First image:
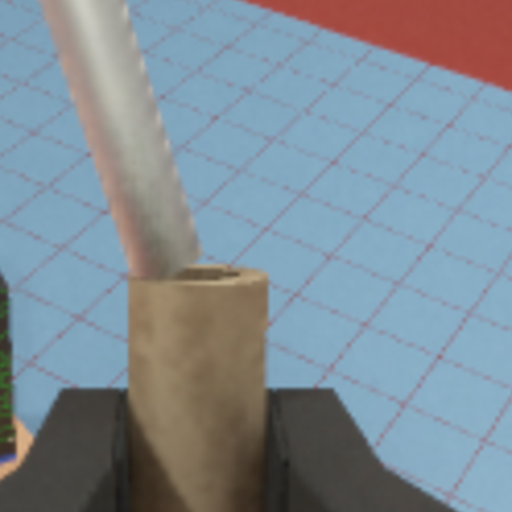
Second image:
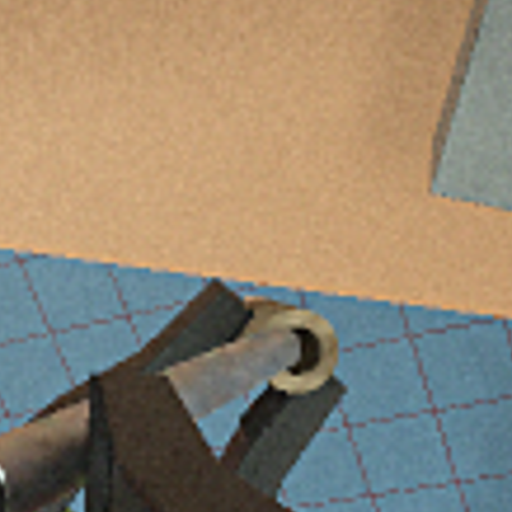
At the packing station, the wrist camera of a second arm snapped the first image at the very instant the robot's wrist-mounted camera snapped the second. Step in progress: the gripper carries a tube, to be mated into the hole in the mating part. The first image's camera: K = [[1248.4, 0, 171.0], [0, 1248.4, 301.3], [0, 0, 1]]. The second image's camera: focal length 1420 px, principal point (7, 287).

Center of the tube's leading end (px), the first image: (166, 261)

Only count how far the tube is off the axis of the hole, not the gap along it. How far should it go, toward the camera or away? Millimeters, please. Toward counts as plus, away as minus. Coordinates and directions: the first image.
-2 mm

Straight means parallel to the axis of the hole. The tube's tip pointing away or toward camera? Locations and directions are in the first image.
away

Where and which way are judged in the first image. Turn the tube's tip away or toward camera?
toward
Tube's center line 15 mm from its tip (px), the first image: (120, 120)
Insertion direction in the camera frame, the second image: [-0.01, -0.05, 1.00]
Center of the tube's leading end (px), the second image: (278, 348)
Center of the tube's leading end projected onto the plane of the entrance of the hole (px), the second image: (276, 347)
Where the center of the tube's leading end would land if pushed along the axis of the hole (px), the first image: (166, 276)
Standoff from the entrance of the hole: 2 mm

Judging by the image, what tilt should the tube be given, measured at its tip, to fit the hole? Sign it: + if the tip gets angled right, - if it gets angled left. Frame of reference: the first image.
-17°

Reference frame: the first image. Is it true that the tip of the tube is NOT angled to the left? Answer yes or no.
yes
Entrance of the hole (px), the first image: (197, 274)
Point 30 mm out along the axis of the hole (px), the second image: (340, 370)
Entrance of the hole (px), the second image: (297, 350)
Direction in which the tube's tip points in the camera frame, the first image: [0.29, 0.88, 0.39]
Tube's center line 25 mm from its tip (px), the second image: (249, 362)
